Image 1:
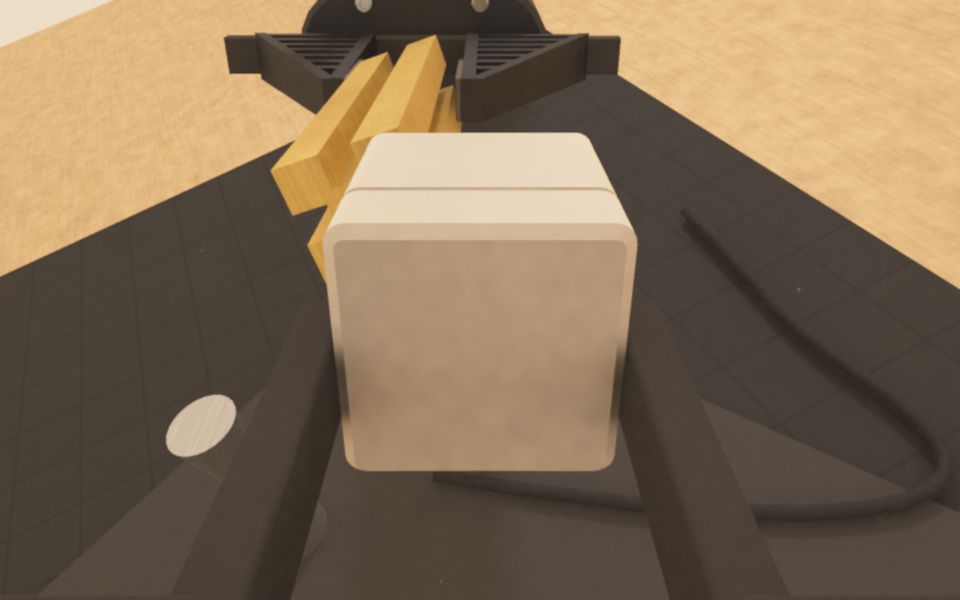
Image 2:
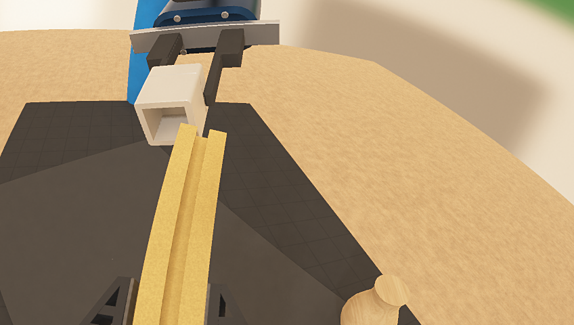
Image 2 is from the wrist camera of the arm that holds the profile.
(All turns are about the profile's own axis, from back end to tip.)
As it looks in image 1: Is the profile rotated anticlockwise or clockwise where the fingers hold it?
Anticlockwise

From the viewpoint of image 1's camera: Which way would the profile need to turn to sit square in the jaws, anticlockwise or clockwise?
Clockwise

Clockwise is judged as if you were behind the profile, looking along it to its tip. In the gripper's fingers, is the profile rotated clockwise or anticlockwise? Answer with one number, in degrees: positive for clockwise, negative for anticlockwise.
19

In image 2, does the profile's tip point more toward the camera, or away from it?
Away

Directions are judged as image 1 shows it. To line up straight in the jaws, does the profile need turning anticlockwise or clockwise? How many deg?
19° clockwise
